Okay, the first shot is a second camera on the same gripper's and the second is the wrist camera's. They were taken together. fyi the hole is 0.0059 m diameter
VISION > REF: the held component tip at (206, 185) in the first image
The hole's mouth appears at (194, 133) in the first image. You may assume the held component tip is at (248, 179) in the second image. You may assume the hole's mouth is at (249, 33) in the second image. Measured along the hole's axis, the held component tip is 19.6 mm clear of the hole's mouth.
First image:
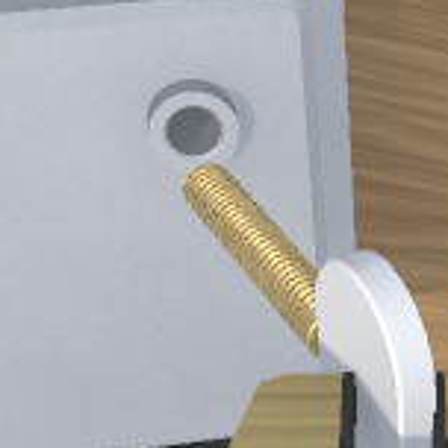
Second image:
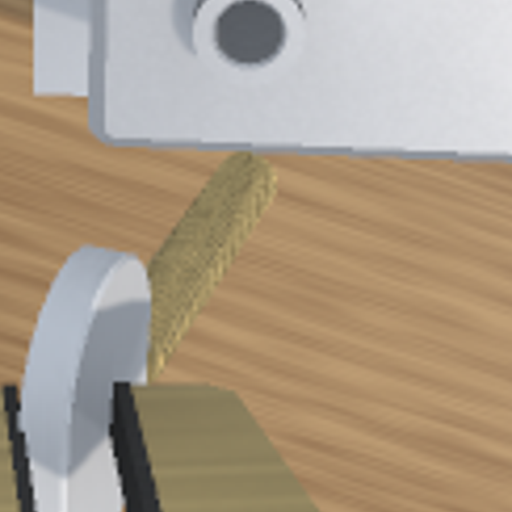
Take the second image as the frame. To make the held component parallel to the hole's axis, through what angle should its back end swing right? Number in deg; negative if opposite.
17
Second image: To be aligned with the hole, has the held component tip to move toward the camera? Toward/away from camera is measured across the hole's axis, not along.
yes
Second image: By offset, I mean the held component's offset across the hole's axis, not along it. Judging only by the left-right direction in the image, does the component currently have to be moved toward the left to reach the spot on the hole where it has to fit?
No
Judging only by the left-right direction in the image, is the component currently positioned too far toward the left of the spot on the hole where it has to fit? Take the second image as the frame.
Yes
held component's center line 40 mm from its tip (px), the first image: (403, 413)
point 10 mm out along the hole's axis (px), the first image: (201, 177)
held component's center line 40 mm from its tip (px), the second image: (56, 453)
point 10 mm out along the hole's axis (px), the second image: (252, 79)
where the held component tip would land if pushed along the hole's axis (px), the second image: (243, 80)
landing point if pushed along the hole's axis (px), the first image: (192, 96)
